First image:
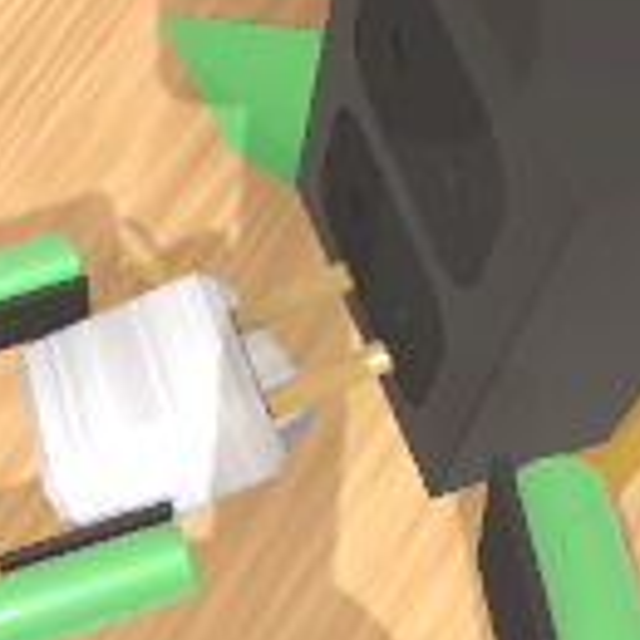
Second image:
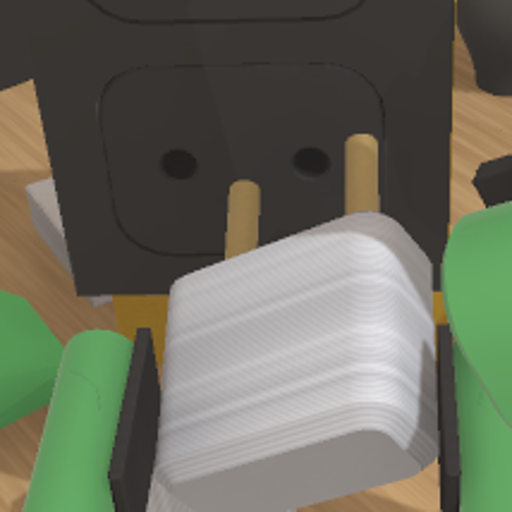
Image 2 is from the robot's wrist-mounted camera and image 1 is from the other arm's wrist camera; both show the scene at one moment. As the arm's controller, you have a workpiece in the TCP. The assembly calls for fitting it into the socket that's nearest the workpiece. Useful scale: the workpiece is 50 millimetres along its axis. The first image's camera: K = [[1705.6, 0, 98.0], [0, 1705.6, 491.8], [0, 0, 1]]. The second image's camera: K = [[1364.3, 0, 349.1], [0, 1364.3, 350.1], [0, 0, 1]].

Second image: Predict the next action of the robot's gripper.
Swing the workpiece's rear end 2° to the left and 15° nearer to the camera, pivoting on its leading end. Twist it 28° clockwise, as seen from its rear end. Move the workpiece 8 mm to the left and 5 mm further from the camera. Then push it straight in.
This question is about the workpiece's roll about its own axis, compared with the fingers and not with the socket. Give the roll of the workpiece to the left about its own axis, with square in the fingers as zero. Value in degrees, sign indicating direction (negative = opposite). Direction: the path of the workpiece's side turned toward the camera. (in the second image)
28
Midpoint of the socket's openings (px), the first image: [379, 260]
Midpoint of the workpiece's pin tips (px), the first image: [368, 312]
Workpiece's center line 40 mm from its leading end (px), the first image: [107, 424]
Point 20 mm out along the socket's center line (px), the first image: [248, 301]
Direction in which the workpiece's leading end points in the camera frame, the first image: [0.91, -0.39, -0.14]
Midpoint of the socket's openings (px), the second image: [244, 165]
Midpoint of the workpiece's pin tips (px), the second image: [302, 165]
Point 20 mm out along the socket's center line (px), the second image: [234, 248]
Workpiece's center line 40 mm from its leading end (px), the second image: [295, 410]
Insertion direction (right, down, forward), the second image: [0.01, -0.66, 0.75]
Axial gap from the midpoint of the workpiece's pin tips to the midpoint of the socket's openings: 6 mm
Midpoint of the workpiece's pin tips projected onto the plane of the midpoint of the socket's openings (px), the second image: [303, 143]
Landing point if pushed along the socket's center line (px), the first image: [406, 301]
